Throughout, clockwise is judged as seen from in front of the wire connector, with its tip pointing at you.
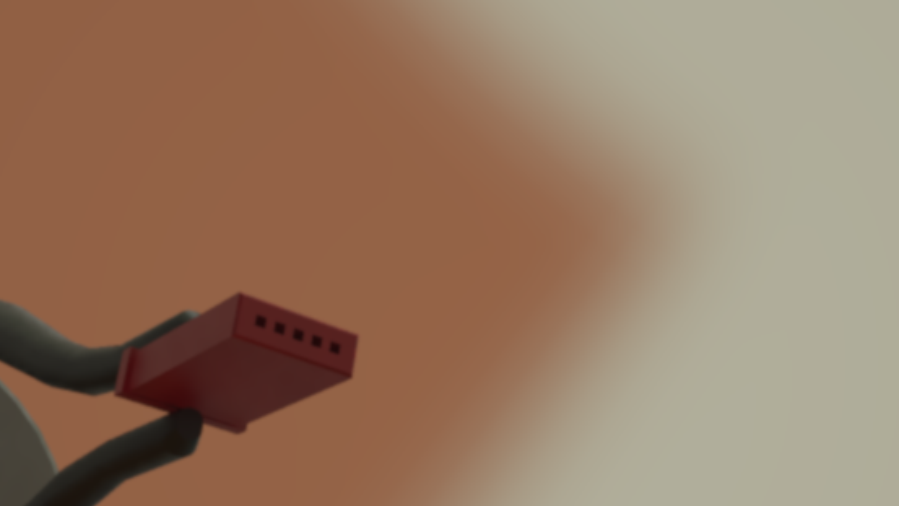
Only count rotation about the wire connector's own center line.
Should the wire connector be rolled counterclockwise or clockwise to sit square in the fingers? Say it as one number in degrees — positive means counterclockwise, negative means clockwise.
5
